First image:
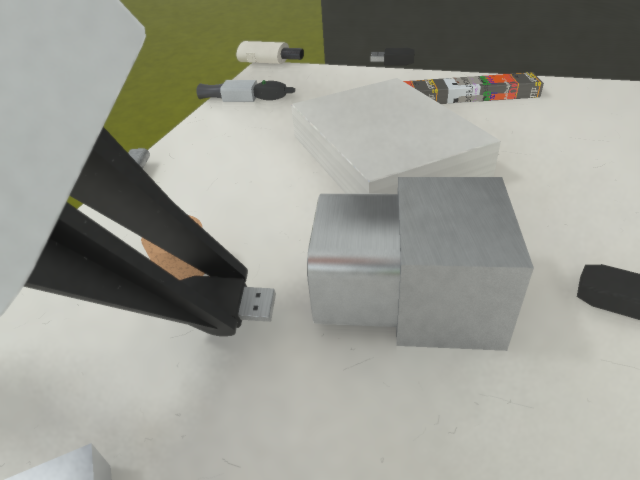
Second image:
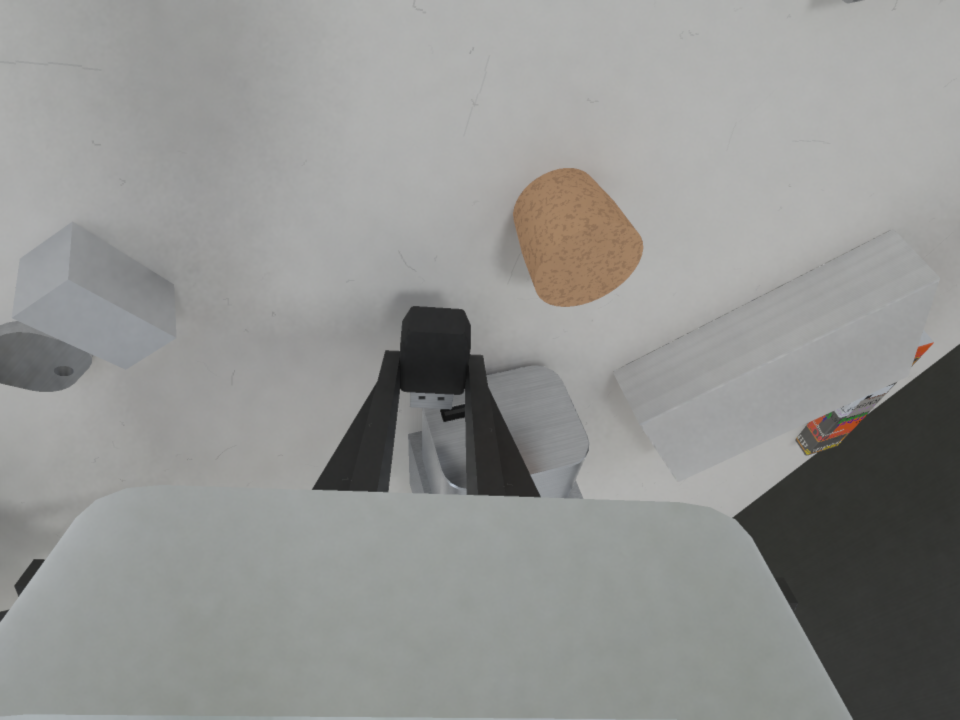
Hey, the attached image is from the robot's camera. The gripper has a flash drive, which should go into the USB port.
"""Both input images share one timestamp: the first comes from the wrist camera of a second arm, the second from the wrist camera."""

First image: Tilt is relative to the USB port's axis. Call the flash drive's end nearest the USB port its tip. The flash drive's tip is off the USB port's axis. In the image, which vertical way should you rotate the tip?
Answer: Up
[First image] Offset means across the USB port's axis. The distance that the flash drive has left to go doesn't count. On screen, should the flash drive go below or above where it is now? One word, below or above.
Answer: above
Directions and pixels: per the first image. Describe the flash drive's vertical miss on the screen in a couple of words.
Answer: Too far down
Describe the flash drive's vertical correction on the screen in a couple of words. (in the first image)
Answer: Move it up
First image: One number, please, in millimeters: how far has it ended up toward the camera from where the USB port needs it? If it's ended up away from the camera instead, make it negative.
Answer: +9.4 mm
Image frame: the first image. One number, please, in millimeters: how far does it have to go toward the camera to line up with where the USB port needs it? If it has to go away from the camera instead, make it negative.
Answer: -9.4 mm
